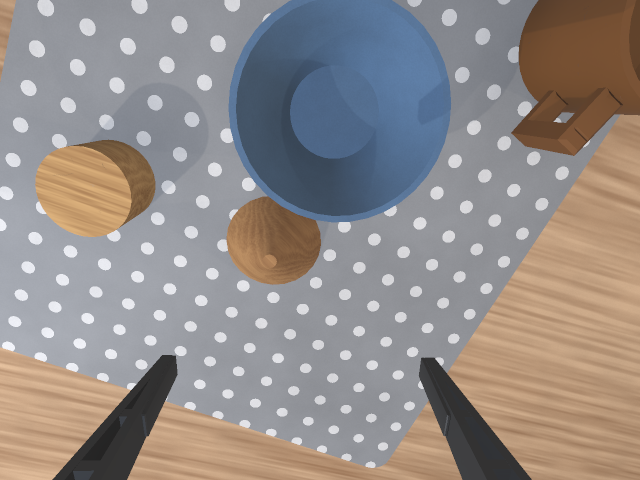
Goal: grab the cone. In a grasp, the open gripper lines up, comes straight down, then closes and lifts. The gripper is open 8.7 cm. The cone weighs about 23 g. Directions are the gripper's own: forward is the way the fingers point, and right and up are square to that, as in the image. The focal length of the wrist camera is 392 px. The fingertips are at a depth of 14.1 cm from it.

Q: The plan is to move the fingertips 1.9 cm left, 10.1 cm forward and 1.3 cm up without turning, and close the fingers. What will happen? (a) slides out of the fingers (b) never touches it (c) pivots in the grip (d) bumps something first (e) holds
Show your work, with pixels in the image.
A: Open fingertips: [195, 236] and [344, 239]
Their height above the table: 2.3 cm
Way in: clear.
The fingers overlap it by 0.6 cm from their tips.
They meet a corner or a slope.
That's too steep for friction to hold.
Answer: a
